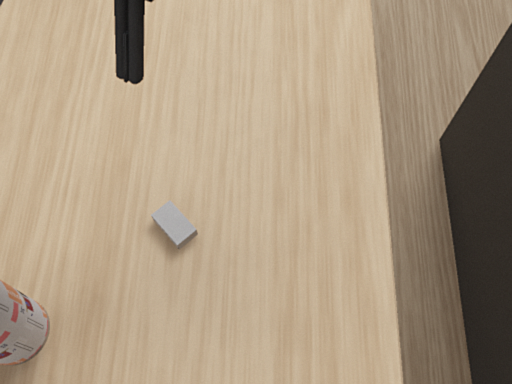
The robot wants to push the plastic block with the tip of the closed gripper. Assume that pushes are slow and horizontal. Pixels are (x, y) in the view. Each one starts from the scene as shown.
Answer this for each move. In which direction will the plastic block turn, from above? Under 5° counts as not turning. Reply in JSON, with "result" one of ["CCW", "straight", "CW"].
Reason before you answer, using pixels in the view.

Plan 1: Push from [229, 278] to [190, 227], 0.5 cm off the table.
Center of mass: [174, 224]
Looking along the push, its line passes 0.9 cm right of the center of mass.
Pushing on the right turns it counterclockwise.
Answer: {"result": "CCW"}

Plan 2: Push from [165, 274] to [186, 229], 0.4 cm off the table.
Center of mass: [174, 224]
Looking along the push, its line passes 1.1 cm right of the center of mass.
Pushing on the right turns it counterclockwise.
Answer: {"result": "CCW"}

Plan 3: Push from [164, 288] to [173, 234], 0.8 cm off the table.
Center of mass: [174, 224]
The line of the push goes through the center of mass.
The fingertip meets that side 43° from head-on, so it slides along it, and the force ends up right of the center of mass.
That turns it counterclockwise.
Answer: {"result": "CCW"}

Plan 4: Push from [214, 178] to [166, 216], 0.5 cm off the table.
Center of mass: [174, 224]
Looking along the push, its line passes 1.1 cm right of the center of mass.
Pushing on the right turns it counterclockwise.
Answer: {"result": "CCW"}
